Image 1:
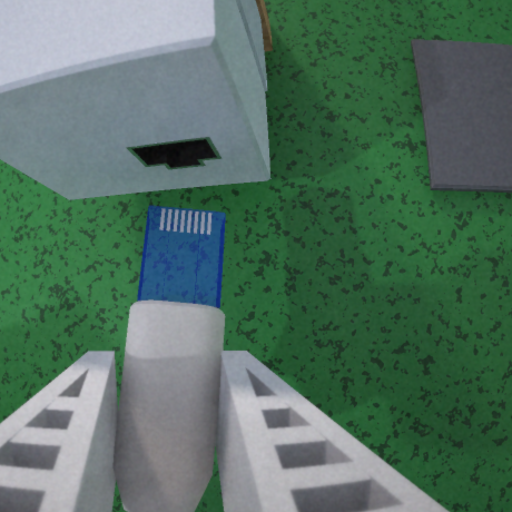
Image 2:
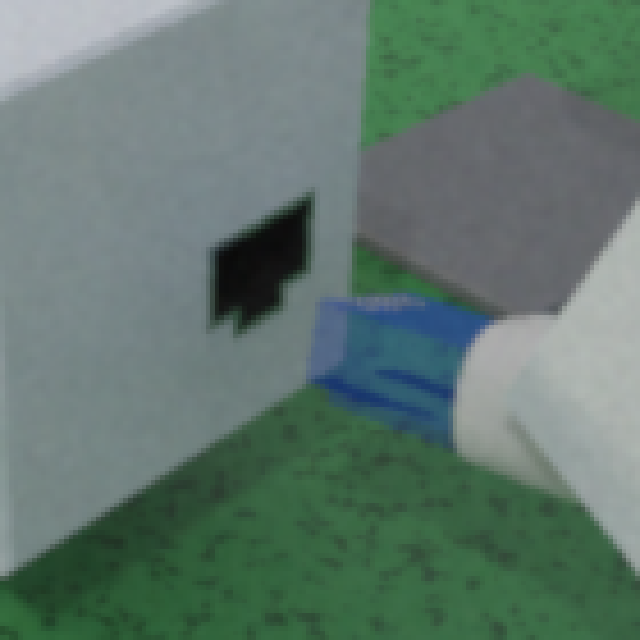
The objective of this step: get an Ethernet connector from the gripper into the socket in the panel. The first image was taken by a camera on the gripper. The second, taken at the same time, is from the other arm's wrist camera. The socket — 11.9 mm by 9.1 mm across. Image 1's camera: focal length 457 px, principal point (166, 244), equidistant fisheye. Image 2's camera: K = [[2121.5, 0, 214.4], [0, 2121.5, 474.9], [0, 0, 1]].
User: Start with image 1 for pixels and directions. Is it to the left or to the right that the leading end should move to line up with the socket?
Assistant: Left
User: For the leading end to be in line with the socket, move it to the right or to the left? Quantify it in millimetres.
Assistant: Left, 1.9 mm
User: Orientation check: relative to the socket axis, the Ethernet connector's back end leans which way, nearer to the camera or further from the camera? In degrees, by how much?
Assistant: Nearer, 8 degrees
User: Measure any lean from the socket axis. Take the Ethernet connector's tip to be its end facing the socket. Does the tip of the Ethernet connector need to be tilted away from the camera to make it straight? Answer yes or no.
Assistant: no
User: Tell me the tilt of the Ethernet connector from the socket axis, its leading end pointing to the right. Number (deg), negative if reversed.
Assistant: 4
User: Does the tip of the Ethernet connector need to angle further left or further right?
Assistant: Further left
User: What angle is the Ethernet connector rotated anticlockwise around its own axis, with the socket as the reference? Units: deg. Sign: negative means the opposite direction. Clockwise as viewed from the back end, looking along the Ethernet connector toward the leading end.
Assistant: -20
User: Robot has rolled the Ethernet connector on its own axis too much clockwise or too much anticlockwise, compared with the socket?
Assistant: clockwise
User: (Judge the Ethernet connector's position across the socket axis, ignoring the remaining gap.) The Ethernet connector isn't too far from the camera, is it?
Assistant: Yes, it is.
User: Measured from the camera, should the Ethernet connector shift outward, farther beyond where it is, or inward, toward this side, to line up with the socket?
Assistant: Inward
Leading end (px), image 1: (186, 216)
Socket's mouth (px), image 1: (175, 152)
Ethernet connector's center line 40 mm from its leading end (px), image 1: (161, 482)
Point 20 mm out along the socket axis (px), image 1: (172, 279)
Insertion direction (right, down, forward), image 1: [0.03, -0.97, 0.22]
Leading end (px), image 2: (356, 334)
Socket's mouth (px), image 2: (261, 260)
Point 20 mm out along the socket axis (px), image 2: (455, 354)
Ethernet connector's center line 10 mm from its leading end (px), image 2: (453, 368)
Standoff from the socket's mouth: 9.6 mm
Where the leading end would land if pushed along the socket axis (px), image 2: (267, 290)
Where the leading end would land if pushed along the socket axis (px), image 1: (186, 160)
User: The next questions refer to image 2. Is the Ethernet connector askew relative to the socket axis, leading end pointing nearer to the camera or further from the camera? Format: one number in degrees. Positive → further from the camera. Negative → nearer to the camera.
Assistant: 6
